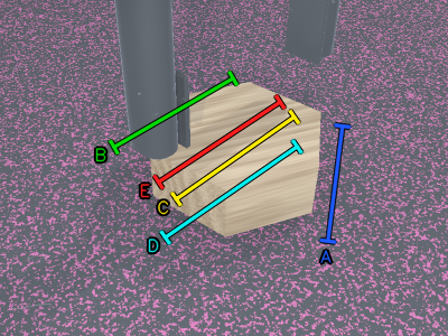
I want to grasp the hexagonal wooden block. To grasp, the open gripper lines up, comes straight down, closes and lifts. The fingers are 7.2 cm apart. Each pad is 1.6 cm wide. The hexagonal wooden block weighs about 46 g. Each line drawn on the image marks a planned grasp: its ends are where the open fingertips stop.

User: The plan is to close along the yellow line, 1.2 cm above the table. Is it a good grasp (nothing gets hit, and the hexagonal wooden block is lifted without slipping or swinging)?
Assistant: Yes.
